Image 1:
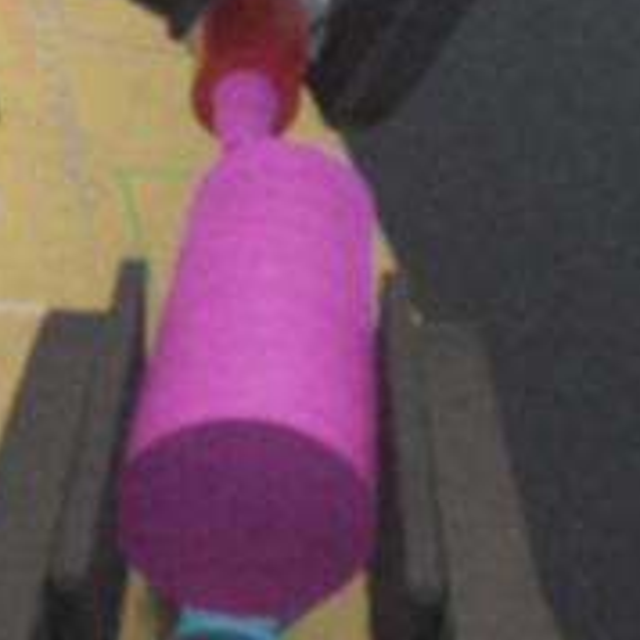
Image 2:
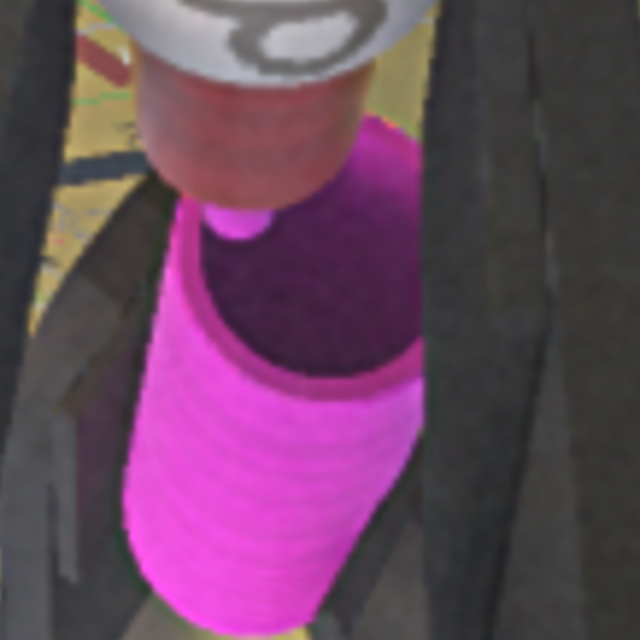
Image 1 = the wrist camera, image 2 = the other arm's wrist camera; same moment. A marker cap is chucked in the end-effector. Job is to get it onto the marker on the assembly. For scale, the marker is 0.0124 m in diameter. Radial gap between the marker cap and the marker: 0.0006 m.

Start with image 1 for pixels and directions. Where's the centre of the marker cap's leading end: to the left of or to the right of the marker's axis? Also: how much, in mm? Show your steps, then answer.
Leading end at (281, 218), marker at (239, 159)
Gap along the axis ≈ 4.9 mm
Pushed straight on, it lands at (282, 186)
Its miss has a component of 43.8 px right
Scale that way ≈ 10.92 px/mm
Offset = 43.8 / 10.92 = 4.0 mm
Answer: Right, 4.0 mm

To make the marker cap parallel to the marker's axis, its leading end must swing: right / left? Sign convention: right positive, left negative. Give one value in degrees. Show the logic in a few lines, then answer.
Leading end at (281, 218)
30 mm back along its center line: (249, 477)
If it were straight, that would be at (271, 495)
The difference has a component of 23.0 px left
At about 15.35 px/mm, that's 23.0 / 15.35 = 1.5 mm
Its rear end leans asin(1.5 / 30) = 3° that way, so its leading end points right
Answer: -3

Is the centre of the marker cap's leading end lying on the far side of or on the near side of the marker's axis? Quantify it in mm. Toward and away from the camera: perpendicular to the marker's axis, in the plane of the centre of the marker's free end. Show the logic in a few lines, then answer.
Image 1: leading end at (281, 218), marker at (239, 159)
Image 2: leading end at (325, 245), marker at (239, 202)
Let g be the gap along the axis, d the offset away from image 1's camera, and s the offset to the right in image 1
s ≈ 4.0 mm
In image 1 it looks 4.8 mm out along the axis: 0.55 g + 0.83 d - 0.03 s = 4.8
In image 2 it looks 1.8 mm out along the axis: 0.43 g - 0.79 d + 0.44 s = 1.8
Solving: g = 5.0 mm, d = 2.6 mm
Answer: Far side, 2.6 mm

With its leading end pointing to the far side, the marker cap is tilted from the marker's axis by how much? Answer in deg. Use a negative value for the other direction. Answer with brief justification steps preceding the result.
Leading end at (281, 218)
30 mm back along its center line: (249, 477)
If it were straight, that would be at (271, 495)
The difference has a component of 16.2 px to the near side
At about 11.35 px/mm, that's 16.2 / 11.35 = 1.4 mm
Its rear end leans asin(1.4 / 30) = 3° that way, so its leading end points to the far side
Answer: 3

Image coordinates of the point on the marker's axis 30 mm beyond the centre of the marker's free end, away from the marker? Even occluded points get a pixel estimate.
(216, 405)

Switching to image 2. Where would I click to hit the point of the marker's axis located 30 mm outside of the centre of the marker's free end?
(218, 431)

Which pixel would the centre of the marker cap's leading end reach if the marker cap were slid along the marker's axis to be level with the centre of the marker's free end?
(332, 202)
